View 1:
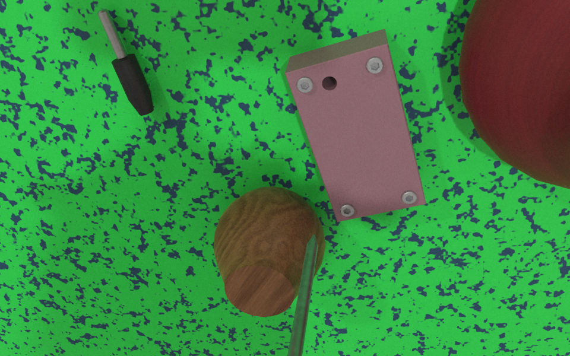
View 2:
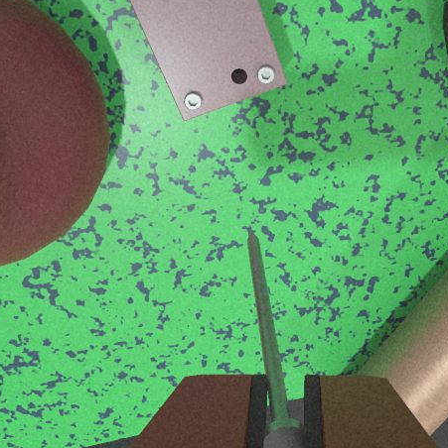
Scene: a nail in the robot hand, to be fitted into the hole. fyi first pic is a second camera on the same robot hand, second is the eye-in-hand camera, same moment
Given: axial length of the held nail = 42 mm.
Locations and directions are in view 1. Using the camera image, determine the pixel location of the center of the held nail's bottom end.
[314, 235]
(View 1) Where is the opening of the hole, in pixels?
[329, 83]
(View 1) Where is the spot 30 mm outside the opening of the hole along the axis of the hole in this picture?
[325, 122]
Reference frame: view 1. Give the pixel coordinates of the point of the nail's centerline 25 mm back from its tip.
[297, 340]
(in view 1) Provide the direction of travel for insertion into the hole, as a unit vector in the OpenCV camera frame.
[0.11, -0.53, 0.84]
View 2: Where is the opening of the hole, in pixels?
[239, 76]
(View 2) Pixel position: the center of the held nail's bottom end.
[251, 231]
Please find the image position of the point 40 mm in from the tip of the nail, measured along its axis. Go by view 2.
[282, 425]
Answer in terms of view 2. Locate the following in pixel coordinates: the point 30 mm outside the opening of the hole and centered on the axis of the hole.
[241, 105]
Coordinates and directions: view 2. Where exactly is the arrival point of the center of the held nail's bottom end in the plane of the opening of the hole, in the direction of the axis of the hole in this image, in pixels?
[239, 90]
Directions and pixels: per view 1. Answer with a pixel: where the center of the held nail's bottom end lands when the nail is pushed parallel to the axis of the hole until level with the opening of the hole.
[330, 71]
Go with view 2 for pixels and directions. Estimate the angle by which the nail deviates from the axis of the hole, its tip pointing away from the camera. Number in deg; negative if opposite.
-1
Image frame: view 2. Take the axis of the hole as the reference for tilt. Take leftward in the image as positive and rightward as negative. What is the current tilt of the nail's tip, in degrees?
2°
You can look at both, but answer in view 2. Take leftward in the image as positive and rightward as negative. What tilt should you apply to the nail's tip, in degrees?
-2°
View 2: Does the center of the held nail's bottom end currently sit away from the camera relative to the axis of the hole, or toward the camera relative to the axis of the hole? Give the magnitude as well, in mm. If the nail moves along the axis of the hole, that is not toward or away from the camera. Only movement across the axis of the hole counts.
away, 4 mm
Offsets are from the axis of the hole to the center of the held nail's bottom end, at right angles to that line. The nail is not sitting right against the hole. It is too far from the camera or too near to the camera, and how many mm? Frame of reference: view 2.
Too far from the camera, by 4 mm.
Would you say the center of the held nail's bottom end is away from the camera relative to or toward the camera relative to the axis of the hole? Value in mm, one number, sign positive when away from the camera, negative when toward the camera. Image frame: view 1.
-4
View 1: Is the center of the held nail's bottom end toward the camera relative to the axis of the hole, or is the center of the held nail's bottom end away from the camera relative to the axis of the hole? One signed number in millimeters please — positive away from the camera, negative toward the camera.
-4
